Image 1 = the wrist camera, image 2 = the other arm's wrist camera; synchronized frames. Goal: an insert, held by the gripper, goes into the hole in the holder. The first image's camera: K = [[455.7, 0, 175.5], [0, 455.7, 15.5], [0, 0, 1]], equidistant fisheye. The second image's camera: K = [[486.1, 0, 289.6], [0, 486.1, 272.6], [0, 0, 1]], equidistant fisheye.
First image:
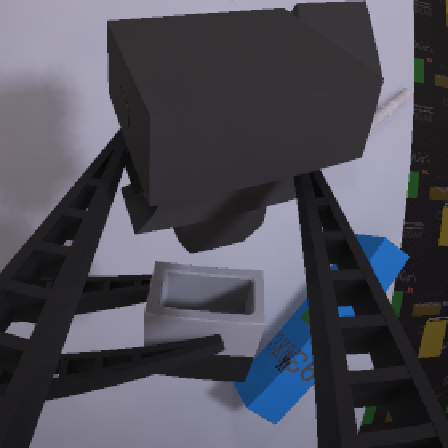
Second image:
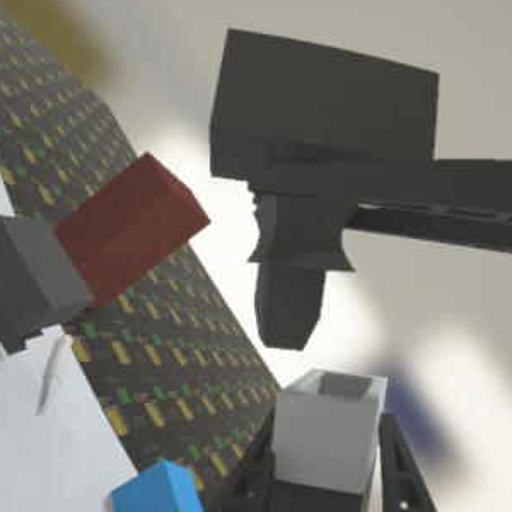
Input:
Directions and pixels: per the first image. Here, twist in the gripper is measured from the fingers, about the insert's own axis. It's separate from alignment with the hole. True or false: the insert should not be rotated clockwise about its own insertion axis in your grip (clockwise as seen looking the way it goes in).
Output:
False

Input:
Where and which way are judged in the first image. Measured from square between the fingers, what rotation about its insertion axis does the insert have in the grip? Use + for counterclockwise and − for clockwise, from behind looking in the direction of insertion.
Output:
24°

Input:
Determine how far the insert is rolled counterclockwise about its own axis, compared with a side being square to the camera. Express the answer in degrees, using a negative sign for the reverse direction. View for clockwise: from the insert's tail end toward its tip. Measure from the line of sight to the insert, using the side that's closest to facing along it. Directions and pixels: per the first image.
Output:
26

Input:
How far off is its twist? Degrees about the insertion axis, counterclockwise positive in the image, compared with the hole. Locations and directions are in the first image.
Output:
+24

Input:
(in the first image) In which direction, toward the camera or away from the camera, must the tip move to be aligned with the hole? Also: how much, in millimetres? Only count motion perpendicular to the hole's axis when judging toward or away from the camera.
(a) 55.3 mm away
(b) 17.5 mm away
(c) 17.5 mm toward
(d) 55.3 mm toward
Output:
c

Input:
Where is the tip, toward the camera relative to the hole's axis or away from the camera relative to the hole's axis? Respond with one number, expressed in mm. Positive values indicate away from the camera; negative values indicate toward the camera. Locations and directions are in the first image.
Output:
17.5

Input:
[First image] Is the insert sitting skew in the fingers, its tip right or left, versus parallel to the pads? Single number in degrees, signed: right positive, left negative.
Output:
-1

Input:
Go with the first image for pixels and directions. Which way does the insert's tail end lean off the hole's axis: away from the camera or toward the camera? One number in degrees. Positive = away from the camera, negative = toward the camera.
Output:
-2
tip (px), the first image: [212, 237]
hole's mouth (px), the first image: [207, 292]
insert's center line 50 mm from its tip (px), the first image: [227, 118]
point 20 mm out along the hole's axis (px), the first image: [213, 253]
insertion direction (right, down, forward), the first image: [-0.04, 0.95, 0.32]
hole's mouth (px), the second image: [339, 383]
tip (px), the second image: [279, 343]
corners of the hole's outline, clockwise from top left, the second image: [298, 390], [322, 371], [372, 377], [360, 399]
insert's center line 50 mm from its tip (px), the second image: [303, 162]
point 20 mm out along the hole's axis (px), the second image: [347, 309]
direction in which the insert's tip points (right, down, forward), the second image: [-0.13, 0.99, -0.01]
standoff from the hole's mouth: 8.6 mm
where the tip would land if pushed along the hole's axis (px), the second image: [276, 374]
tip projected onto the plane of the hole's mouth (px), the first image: [210, 253]
